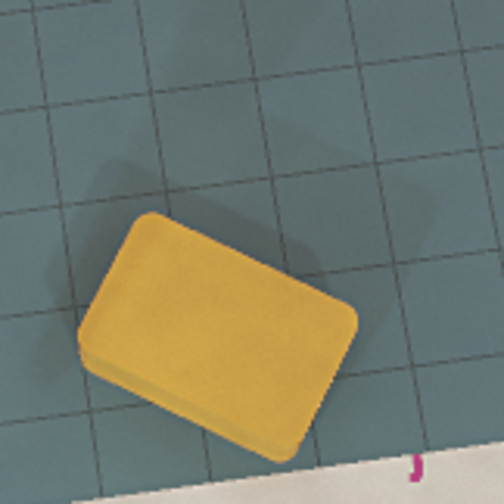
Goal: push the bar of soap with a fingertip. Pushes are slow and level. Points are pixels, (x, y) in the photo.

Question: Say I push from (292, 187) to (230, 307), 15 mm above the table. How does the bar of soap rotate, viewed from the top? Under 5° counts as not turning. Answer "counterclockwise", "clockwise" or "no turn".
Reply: no turn

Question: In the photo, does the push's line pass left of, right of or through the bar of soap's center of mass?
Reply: Through it

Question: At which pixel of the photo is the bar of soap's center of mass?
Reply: (216, 338)

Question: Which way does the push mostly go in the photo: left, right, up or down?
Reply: down
